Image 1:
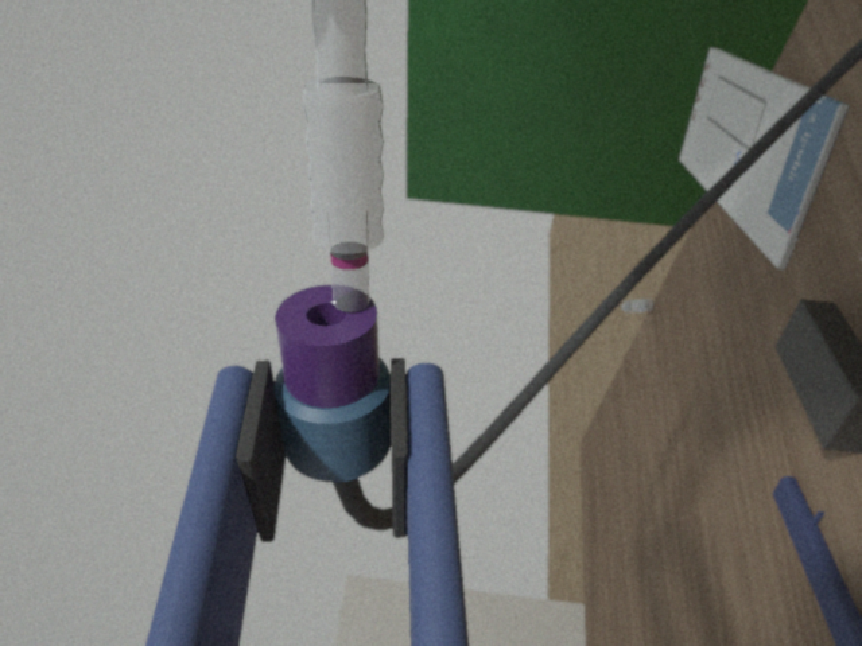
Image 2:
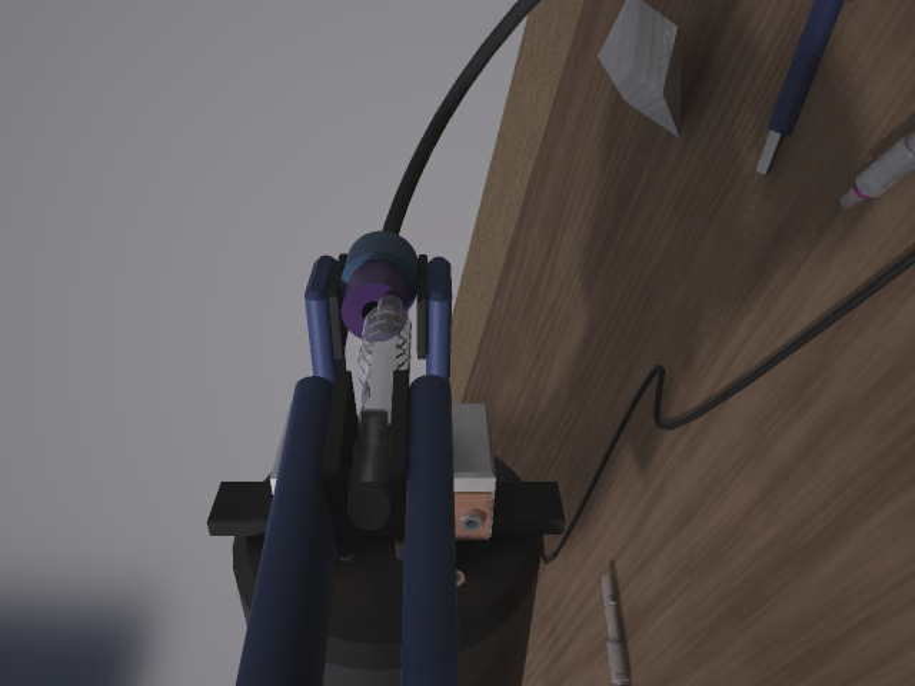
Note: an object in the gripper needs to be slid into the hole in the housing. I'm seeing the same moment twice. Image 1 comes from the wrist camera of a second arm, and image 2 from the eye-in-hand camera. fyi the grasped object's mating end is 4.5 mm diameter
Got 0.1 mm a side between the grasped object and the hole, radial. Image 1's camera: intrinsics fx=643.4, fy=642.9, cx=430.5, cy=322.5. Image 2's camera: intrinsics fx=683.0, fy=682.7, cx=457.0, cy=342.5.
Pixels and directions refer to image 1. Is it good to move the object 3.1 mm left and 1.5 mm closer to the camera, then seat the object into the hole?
Not yet. Swing the object's tail end 3° closer to the camera, pivoting on its leading end. Then make that move, and guide it straight in.

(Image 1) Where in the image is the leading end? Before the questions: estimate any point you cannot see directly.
[351, 302]

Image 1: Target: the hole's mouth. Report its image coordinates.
[326, 313]

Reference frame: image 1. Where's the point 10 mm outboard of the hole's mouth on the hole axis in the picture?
[320, 242]

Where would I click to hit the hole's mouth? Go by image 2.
[374, 313]

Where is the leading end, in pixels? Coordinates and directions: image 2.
[390, 305]

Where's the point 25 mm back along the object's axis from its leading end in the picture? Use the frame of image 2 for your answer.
[383, 369]

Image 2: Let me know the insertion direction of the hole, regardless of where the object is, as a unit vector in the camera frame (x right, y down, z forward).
[-0.03, -0.50, 0.87]

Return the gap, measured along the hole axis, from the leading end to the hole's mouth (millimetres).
0.3

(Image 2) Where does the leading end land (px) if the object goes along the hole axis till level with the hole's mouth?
[390, 304]

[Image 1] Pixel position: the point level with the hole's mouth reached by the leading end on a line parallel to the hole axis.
[351, 304]

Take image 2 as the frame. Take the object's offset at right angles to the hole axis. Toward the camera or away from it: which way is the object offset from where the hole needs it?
Toward

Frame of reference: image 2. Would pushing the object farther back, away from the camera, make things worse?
No
